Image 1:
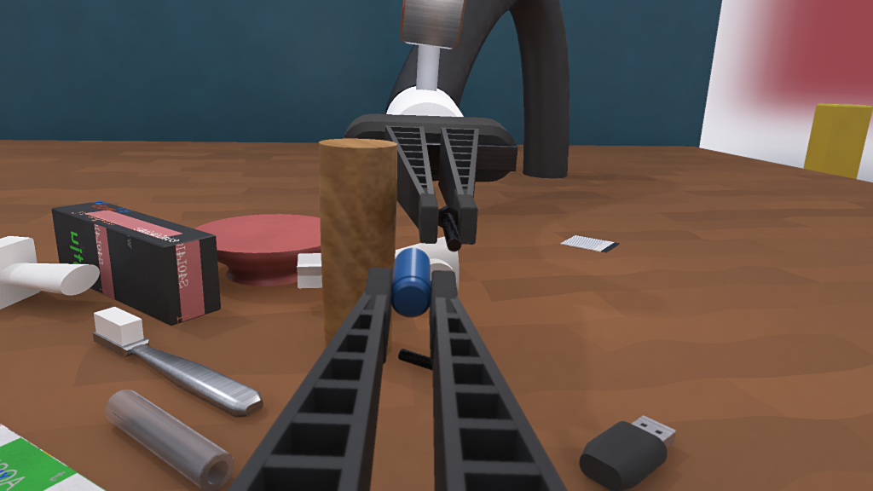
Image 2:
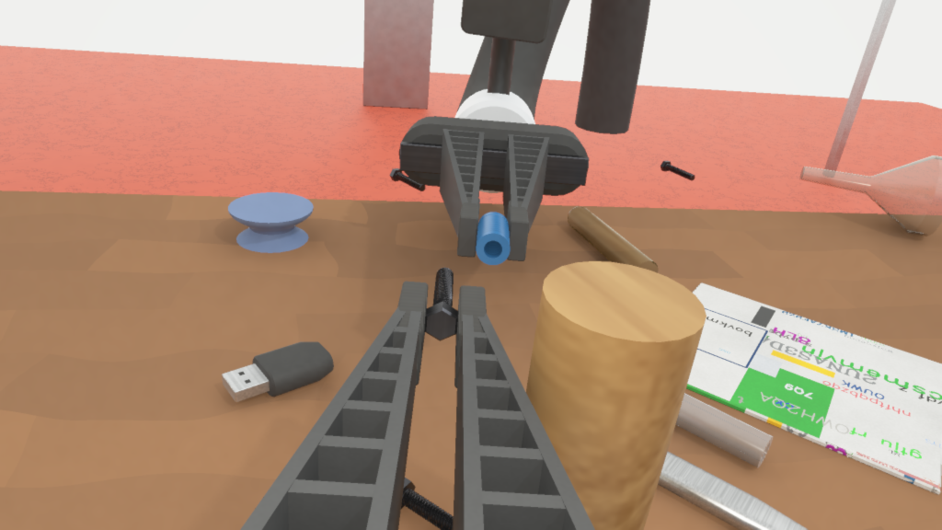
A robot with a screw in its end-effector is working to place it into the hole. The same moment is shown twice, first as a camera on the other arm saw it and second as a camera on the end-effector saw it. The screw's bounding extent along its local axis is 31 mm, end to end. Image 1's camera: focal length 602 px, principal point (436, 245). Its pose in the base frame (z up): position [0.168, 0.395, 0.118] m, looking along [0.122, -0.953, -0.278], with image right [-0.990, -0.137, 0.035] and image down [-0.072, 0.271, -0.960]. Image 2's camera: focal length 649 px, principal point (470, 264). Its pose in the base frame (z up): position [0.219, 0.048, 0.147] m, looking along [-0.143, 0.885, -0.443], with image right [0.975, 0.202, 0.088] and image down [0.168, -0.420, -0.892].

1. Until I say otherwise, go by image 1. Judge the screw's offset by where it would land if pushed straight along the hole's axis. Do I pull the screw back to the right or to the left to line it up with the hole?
left
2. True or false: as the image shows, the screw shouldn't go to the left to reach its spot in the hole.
False
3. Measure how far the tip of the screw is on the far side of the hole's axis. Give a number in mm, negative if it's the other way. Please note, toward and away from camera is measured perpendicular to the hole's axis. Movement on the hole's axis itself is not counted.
3
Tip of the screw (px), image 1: (454, 245)
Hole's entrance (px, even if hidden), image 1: (412, 264)
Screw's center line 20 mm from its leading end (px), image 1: (449, 225)
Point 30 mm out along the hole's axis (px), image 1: (413, 229)
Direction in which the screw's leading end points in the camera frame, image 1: [0.06, 0.36, -0.93]
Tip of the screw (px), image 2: (444, 275)
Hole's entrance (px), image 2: (493, 249)
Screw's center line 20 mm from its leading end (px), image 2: (442, 305)
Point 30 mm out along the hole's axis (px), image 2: (492, 287)
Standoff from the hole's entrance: 21 mm
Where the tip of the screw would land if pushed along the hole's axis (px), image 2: (449, 250)
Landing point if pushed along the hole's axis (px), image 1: (457, 270)
